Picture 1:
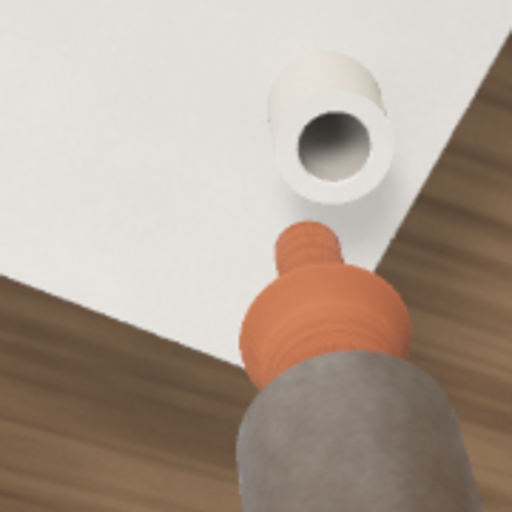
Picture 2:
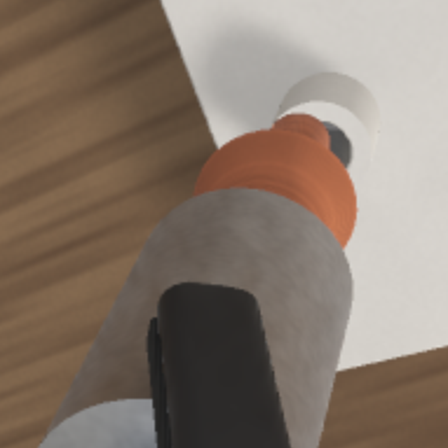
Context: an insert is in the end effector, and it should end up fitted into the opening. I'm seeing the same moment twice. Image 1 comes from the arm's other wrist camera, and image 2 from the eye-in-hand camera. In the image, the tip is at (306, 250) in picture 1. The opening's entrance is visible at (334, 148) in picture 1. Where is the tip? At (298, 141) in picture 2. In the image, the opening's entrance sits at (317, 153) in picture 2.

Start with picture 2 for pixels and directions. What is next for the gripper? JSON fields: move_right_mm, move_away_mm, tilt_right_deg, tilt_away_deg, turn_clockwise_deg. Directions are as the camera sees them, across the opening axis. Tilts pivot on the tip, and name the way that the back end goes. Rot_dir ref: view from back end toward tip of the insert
{"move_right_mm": 2.1, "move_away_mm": 5.2, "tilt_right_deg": 0, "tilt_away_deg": 0, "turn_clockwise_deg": 0}
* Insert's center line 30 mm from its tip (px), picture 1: (347, 443)
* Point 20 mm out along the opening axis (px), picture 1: (362, 255)
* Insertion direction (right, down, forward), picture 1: [-0.14, -0.67, 0.73]
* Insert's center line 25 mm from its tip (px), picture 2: (255, 257)
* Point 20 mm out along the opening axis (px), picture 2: (289, 236)
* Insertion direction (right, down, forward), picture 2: [0.28, -0.58, 0.77]
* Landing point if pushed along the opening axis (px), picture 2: (314, 100)
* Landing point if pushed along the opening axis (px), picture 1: (294, 192)
